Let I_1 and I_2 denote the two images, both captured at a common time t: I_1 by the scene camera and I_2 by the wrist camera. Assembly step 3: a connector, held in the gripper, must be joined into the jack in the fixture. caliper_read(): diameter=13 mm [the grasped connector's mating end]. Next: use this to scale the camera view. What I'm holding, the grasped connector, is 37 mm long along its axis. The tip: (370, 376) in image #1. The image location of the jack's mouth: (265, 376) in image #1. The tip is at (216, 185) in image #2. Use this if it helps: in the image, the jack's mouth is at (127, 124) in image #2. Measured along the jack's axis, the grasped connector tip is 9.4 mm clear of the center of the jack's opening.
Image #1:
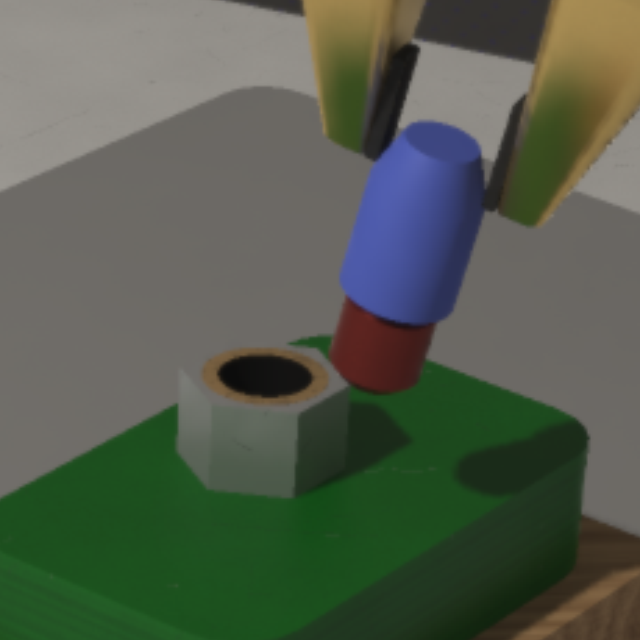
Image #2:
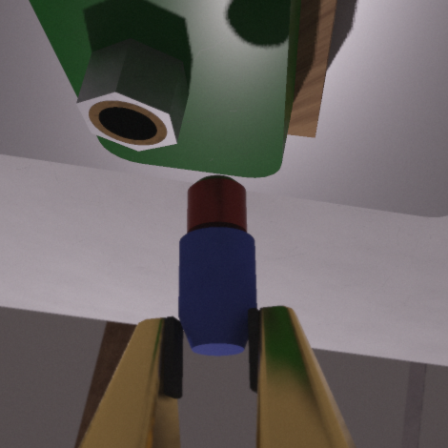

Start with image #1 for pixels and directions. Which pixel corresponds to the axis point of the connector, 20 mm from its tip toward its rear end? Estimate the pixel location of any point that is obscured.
(408, 252)
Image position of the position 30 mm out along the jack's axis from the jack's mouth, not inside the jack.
(275, 180)
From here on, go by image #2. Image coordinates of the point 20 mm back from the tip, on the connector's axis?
(217, 269)
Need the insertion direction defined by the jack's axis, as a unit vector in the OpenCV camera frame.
[0.22, -0.94, 0.28]
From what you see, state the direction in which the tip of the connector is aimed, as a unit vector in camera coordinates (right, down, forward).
[0.02, -0.93, 0.36]
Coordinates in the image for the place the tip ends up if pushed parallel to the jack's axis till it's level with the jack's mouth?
(224, 148)
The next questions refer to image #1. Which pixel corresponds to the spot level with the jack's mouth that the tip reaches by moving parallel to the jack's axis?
(366, 437)
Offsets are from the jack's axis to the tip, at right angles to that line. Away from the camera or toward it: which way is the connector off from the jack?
toward
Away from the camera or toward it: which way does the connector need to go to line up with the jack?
away
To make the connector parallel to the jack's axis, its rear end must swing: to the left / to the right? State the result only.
Left
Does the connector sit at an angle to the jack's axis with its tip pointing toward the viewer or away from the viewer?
Away
